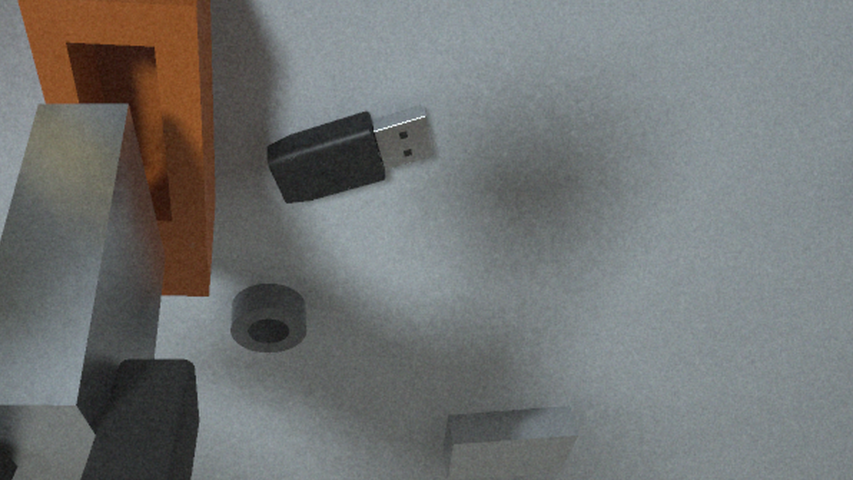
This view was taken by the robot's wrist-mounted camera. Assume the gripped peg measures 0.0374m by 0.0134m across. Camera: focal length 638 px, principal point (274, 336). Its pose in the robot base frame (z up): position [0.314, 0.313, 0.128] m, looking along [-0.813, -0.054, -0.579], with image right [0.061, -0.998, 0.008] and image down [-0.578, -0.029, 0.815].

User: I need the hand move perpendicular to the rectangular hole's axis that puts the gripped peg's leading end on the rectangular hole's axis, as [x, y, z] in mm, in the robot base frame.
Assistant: [2.6, -1.7, 0.0]
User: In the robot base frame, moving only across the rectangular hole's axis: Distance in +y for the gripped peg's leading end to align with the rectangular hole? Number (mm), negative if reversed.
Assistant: -1.7
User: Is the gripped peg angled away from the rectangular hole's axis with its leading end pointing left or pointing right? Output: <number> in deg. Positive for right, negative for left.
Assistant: -1
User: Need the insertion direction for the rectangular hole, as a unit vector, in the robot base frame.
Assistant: [0.00, 0.00, -1.00]
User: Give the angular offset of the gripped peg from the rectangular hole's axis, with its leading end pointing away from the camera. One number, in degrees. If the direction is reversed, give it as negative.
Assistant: -5
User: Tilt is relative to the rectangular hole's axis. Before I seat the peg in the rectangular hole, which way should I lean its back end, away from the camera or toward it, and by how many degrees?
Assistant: Toward the camera, by 5 degrees.
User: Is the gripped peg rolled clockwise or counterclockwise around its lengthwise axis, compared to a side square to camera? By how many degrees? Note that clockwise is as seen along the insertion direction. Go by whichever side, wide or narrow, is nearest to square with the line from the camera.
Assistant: Counterclockwise, 19°
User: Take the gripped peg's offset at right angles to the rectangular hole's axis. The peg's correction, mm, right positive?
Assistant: 0.9 mm
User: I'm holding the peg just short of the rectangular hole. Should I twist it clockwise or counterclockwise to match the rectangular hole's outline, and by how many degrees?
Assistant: Clockwise, 3 degrees.
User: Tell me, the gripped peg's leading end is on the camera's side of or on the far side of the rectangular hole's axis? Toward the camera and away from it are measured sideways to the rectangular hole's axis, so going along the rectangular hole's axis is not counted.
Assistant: Far side
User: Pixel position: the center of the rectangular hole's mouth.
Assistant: (126, 144)
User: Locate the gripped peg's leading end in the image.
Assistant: (111, 191)
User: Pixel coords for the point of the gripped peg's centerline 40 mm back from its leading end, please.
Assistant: (74, 401)
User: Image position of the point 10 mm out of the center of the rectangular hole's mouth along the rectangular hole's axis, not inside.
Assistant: (118, 181)
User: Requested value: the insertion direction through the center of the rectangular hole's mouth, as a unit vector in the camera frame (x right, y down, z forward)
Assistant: [-0.01, -0.82, 0.58]
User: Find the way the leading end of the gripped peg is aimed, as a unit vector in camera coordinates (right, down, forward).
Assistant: [0.00, -0.86, 0.51]
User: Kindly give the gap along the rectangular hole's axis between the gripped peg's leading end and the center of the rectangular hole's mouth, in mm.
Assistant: 9.7 mm
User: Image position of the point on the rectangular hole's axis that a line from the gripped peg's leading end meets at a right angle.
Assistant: (119, 180)
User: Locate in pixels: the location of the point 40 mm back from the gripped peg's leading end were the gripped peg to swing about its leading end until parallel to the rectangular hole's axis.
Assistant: (70, 389)
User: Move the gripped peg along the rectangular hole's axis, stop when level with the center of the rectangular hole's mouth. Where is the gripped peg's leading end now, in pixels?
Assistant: (118, 155)
